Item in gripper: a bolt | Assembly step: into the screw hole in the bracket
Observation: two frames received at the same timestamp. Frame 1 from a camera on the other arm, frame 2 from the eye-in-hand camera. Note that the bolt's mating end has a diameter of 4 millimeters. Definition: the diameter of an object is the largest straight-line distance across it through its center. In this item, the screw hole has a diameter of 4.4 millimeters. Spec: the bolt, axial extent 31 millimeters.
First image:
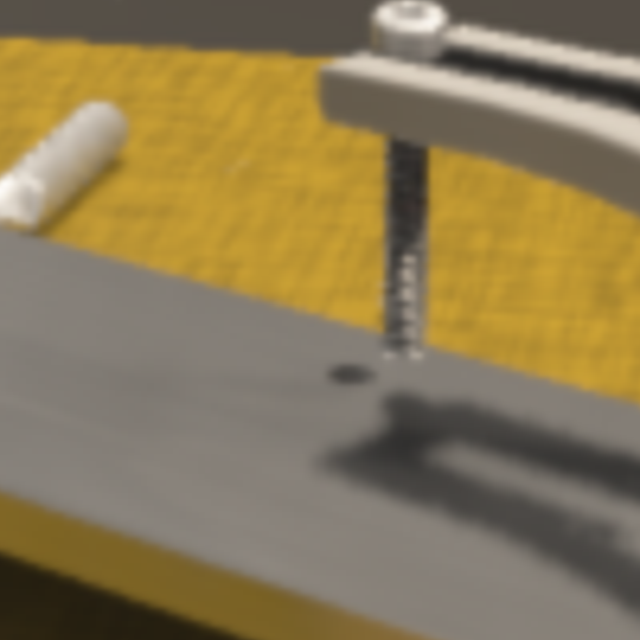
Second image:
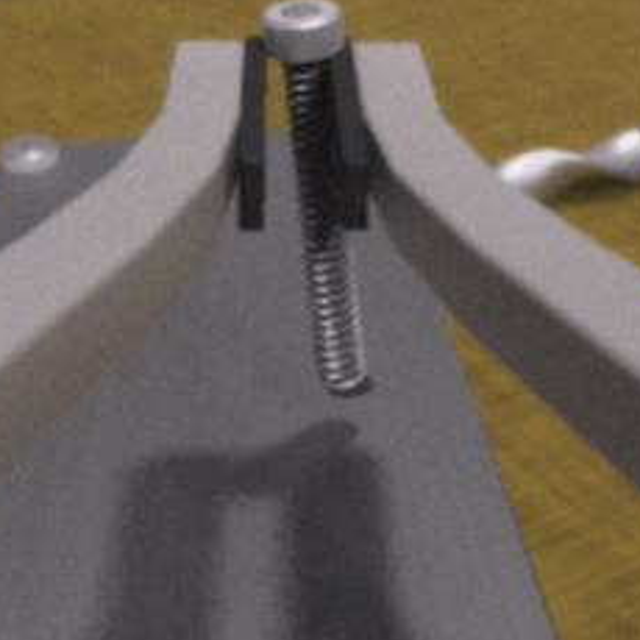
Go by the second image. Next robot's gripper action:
Tilt the bolt's top 4° to the right and 2° away from the viewer, pivoting on its tip. Shift the bolt 0.6 mm to the right and 6.5 mm away from the viewer. Then guide it straight in.
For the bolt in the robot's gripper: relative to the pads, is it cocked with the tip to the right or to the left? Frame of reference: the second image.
right
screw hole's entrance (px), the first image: (351, 374)
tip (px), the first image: (404, 349)
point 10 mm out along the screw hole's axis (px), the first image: (353, 269)
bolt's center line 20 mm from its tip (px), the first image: (407, 138)
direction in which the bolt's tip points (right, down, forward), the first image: [0.02, 0.89, 0.46]
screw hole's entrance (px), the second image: (348, 383)
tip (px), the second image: (341, 376)
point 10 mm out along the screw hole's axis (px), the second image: (344, 273)
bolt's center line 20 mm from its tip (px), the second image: (315, 146)
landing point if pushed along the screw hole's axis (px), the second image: (342, 426)
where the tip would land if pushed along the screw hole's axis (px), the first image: (402, 395)
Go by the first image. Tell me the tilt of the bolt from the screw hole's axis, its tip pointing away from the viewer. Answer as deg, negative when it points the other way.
+5
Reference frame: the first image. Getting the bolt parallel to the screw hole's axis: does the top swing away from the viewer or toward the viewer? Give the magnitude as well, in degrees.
away, 5°
